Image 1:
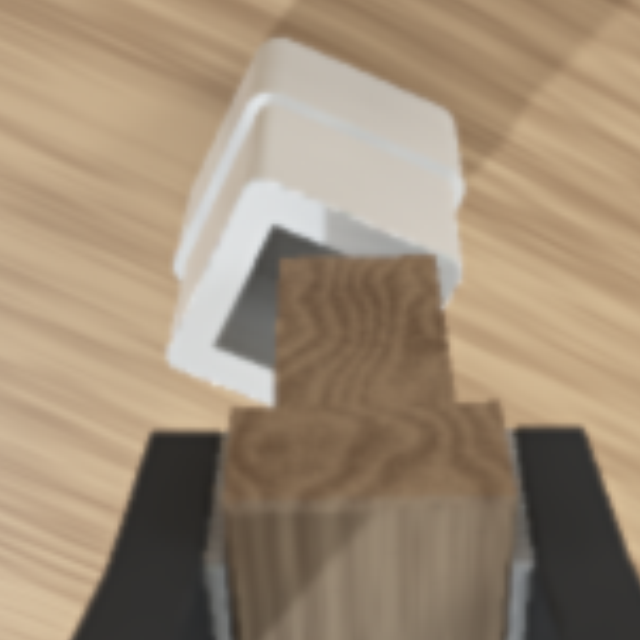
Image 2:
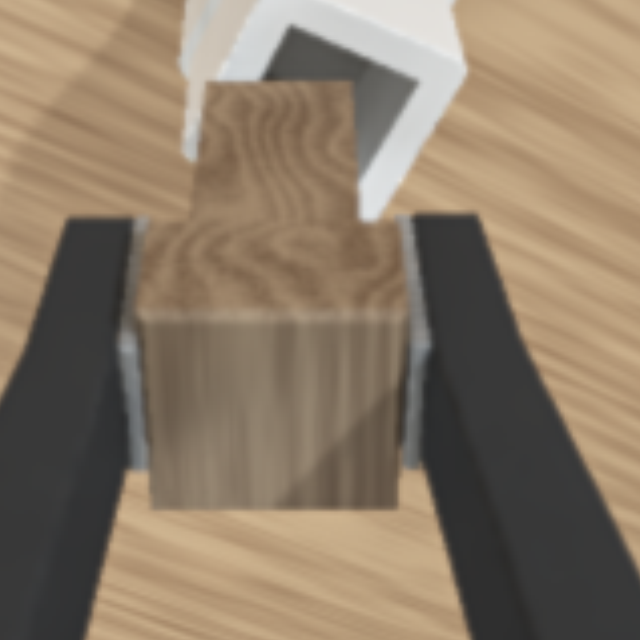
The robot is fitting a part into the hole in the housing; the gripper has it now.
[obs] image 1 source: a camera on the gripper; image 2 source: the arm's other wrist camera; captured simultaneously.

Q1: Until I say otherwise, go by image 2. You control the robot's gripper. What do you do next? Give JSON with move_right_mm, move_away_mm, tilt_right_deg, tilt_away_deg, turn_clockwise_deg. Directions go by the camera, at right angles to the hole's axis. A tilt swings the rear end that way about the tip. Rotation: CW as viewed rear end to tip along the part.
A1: {"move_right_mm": 7.2, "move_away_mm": -1.9, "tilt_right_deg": 1, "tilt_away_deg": 1, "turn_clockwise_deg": 26}
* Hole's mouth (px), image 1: (311, 315)
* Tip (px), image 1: (358, 323)
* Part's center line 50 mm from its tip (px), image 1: (367, 527)
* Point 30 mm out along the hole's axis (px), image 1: (306, 420)
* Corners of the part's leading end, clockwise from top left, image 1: (279, 257), (435, 254), (433, 386), (285, 389)
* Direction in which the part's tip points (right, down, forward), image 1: [-0.04, -0.61, 0.79]
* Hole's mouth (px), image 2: (323, 110)
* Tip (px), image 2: (279, 144)
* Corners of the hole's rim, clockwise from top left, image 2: (289, 23), (420, 81), (353, 192), (227, 140)
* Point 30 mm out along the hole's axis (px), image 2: (330, 211)
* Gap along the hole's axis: 0.7 cm
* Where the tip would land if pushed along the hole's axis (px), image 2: (278, 123)
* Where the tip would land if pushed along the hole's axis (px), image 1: (358, 301)
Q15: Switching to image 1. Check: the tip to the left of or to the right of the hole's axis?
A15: Right
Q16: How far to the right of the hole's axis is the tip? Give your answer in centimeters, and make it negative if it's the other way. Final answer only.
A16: +0.7
